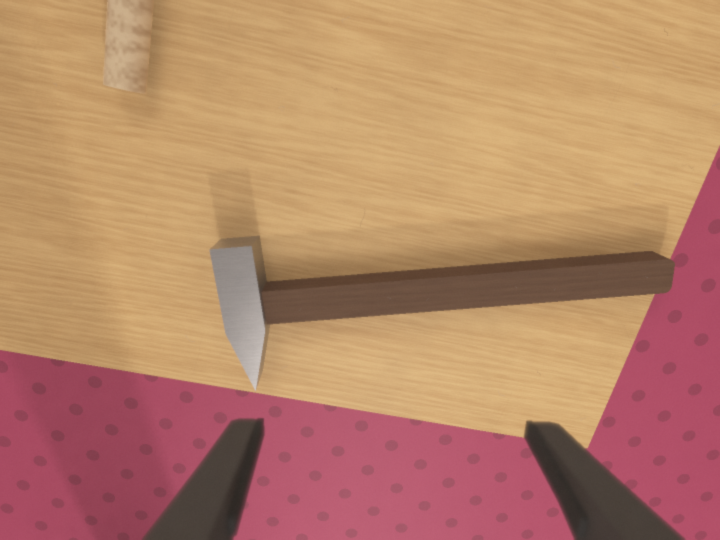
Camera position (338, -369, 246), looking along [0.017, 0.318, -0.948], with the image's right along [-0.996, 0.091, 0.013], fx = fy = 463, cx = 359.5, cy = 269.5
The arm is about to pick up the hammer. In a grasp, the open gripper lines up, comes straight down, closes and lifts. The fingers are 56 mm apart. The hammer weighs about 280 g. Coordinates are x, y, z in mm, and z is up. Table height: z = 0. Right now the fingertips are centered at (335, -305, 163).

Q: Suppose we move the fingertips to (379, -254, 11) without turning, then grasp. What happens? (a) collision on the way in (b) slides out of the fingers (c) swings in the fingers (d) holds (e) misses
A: a

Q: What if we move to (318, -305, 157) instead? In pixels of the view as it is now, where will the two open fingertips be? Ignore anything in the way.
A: (344, 404) and (592, 406)

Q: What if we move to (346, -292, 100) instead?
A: (272, 346) and (431, 348)

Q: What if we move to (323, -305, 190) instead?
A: (314, 527) and (663, 529)

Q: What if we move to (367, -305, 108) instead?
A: (199, 327) and (370, 329)

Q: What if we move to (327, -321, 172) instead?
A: (288, 385) and (591, 388)

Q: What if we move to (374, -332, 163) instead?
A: (48, 327) and (333, 330)

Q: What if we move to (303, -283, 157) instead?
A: (419, 478) and (650, 480)
